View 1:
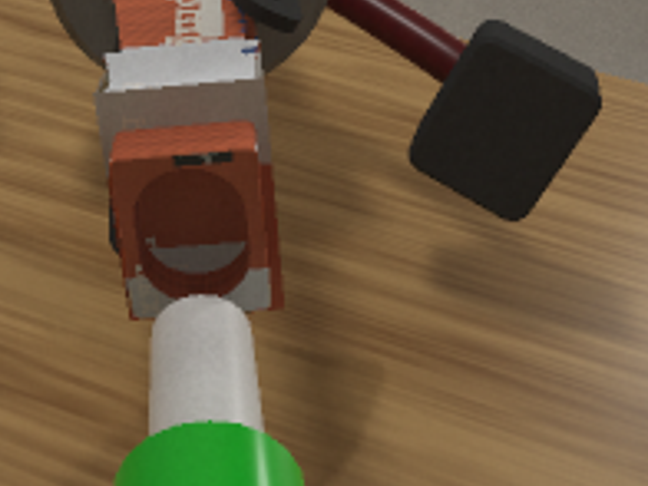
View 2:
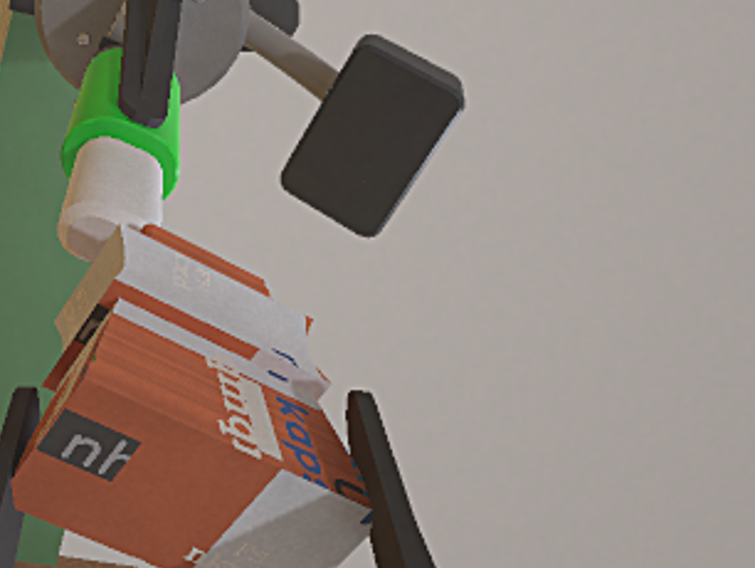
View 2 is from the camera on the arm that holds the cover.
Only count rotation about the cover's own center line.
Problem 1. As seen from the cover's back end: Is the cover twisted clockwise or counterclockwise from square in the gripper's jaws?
clockwise
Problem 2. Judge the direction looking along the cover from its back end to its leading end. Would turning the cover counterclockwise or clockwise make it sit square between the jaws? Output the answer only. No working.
counterclockwise
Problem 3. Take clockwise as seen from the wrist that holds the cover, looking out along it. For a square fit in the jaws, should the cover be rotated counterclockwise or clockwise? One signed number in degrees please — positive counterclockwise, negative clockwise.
+32
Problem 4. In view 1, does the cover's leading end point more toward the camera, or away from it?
toward
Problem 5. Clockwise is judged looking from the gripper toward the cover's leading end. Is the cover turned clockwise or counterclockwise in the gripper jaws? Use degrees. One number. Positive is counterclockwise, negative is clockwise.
-32
